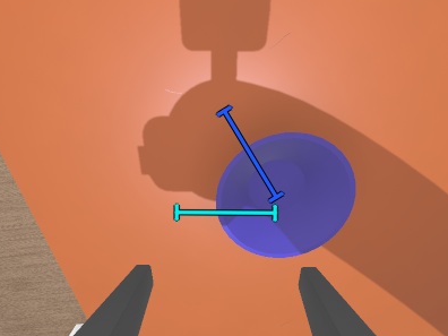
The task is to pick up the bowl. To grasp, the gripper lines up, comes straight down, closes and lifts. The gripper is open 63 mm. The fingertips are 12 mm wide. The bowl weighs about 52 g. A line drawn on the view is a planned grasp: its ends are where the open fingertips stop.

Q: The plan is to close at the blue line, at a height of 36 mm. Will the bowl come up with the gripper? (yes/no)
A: no
